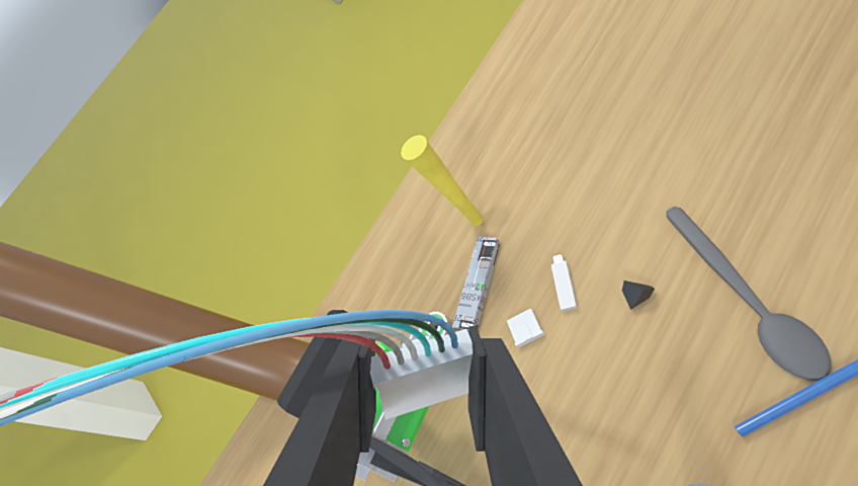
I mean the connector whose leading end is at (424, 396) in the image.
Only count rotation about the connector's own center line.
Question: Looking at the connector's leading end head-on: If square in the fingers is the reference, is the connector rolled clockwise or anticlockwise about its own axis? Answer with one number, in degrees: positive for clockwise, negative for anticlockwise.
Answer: 17
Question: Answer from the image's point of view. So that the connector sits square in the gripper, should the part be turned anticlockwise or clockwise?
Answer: Clockwise
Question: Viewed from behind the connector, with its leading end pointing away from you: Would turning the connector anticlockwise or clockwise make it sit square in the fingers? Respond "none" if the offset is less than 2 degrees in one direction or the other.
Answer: Clockwise
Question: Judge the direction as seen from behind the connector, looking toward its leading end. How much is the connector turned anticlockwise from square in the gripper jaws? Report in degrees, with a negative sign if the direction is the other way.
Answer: 17
